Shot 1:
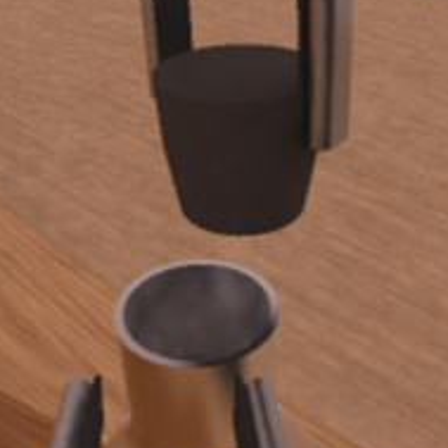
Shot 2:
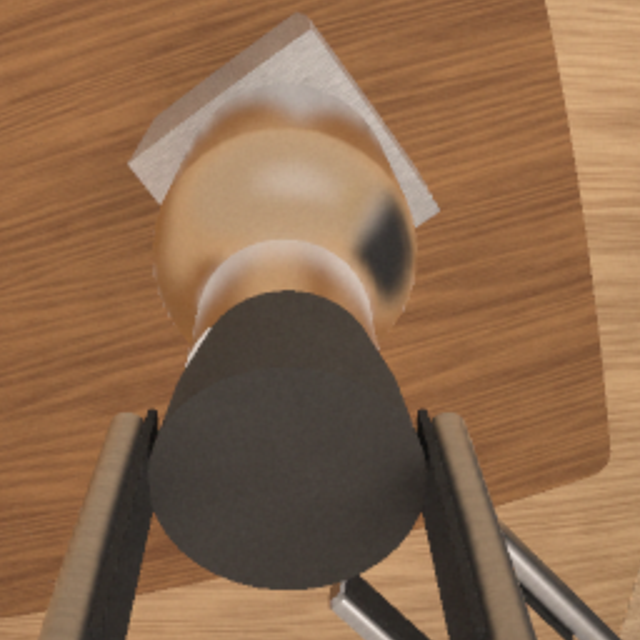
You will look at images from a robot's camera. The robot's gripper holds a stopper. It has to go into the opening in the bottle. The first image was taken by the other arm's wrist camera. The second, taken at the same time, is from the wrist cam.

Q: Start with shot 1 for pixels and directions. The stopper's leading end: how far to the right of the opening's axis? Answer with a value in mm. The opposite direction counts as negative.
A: 10.3
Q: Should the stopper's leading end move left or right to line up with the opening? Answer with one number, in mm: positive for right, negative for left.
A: -10.3
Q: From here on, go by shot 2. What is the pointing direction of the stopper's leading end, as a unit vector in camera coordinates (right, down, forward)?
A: [0.00, -0.35, 0.94]
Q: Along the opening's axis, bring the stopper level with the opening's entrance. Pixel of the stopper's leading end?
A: x=287, y=316
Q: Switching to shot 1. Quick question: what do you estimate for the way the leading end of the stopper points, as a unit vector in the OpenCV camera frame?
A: [0.08, 0.82, 0.57]
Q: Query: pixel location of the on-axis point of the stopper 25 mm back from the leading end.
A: x=239, y=84
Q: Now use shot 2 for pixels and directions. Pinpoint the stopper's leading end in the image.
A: x=287, y=372
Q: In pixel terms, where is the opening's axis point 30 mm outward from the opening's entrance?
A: x=282, y=499
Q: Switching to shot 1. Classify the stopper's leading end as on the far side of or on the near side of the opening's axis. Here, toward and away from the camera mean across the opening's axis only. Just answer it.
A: far side
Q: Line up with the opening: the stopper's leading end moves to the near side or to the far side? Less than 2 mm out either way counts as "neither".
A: near side
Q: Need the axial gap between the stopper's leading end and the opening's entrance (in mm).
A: 19.1 mm
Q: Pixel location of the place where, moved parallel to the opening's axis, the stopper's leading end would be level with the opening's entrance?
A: x=243, y=276
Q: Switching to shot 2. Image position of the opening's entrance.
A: x=283, y=392
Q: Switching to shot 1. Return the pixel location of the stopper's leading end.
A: x=242, y=201
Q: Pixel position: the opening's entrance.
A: x=196, y=308
